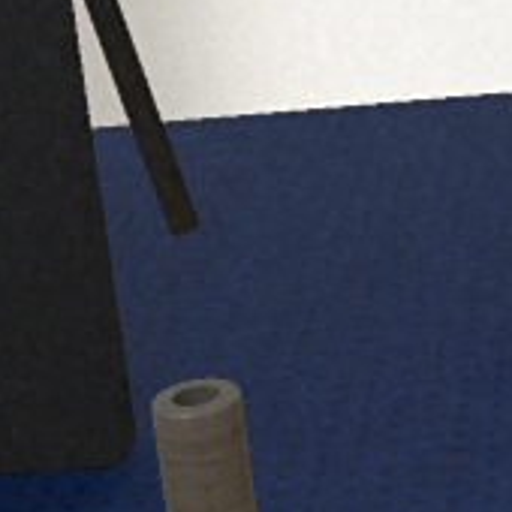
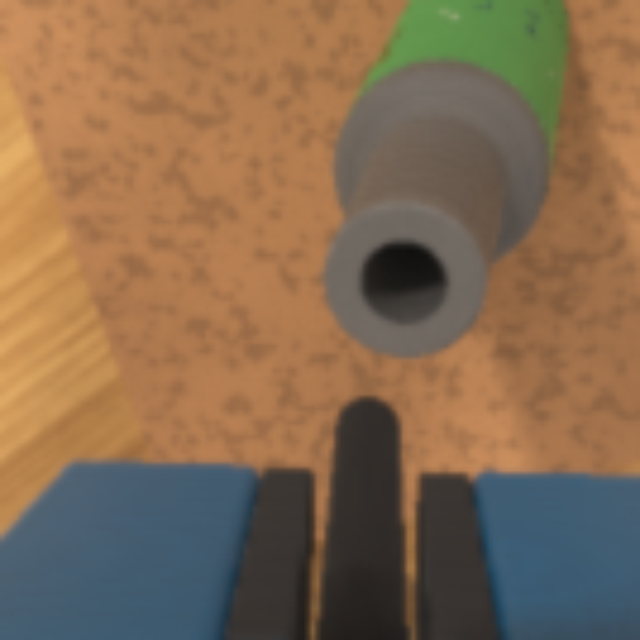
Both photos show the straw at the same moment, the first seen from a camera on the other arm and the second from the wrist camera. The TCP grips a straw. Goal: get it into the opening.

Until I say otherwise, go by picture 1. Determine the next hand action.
Swing the straw's tail end 12° to the right, pivoting on its tip. Shift the straw 2 mm to the left and 2 mm nearer to the camera. Then push it straight in.
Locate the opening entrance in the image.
(195, 396)
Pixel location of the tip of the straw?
(185, 229)
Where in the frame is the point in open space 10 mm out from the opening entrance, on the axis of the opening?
(187, 336)
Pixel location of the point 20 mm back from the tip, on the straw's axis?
(142, 112)
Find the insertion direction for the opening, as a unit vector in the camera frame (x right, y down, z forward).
[0.11, 0.98, 0.17]
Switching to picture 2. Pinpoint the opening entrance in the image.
(403, 282)
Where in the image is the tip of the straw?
(367, 428)
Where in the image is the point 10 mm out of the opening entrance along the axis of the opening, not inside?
(391, 320)
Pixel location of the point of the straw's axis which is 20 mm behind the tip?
(366, 495)
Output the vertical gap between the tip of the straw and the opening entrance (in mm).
27
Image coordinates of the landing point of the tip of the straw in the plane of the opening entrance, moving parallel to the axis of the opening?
(404, 311)
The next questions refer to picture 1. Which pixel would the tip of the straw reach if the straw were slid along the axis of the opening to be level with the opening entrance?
(207, 389)
